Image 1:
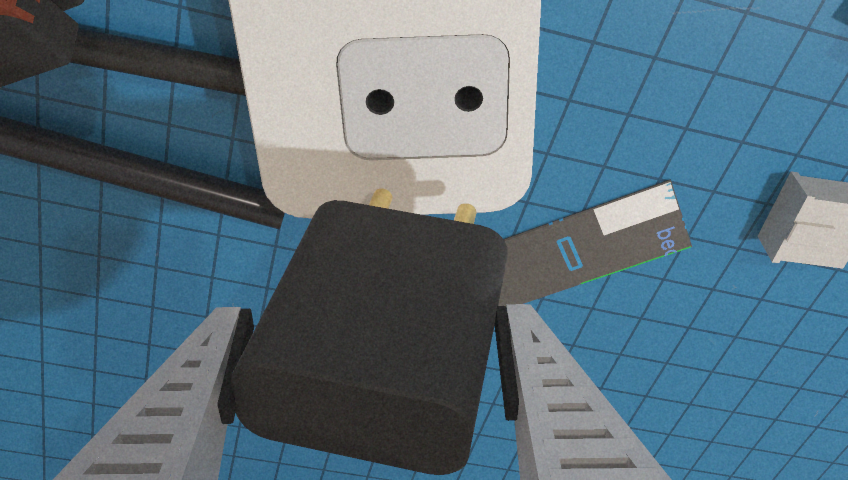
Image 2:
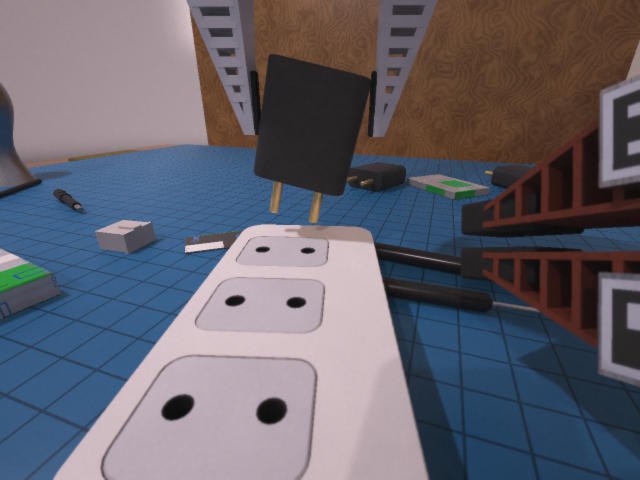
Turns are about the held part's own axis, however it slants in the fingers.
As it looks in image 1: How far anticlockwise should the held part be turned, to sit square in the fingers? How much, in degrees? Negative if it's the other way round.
4
